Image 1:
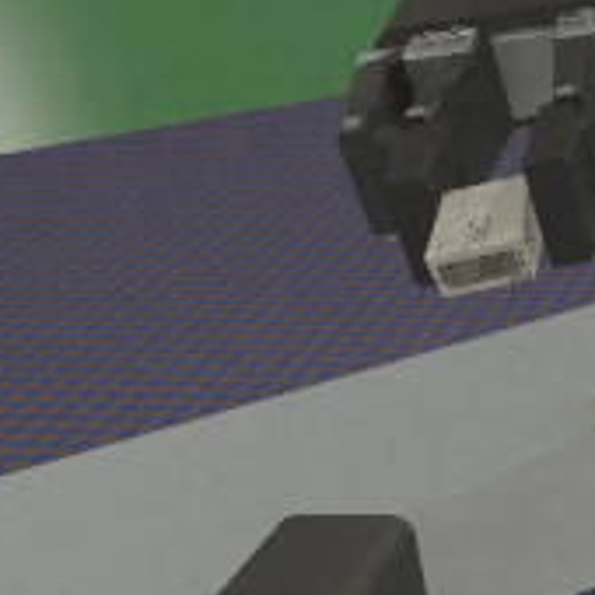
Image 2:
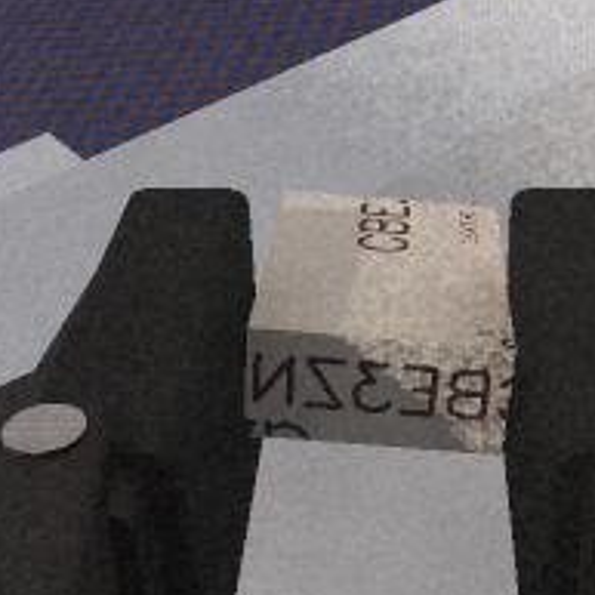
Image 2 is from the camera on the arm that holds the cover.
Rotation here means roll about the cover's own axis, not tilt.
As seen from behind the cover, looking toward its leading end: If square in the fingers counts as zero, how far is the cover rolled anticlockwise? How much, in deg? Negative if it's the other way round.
-5

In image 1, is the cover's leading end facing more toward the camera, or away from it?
toward

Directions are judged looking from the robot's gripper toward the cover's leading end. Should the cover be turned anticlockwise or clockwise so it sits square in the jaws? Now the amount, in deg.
anticlockwise, 5°

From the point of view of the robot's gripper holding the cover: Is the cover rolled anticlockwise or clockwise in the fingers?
clockwise
